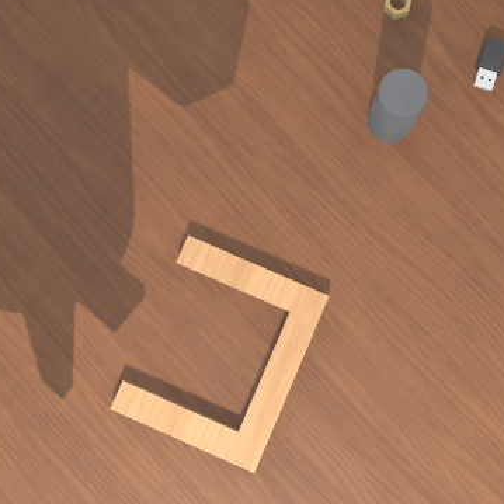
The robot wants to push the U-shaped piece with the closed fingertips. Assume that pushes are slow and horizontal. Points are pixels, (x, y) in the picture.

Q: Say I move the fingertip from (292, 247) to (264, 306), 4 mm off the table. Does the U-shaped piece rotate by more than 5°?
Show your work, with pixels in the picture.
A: In the picture, it goes mostly down.
The center of mass is at (237, 359).
The push's line passes through the center of mass.
Pushing down, through the center of mass, slides it with almost no turn.
Answer: No.
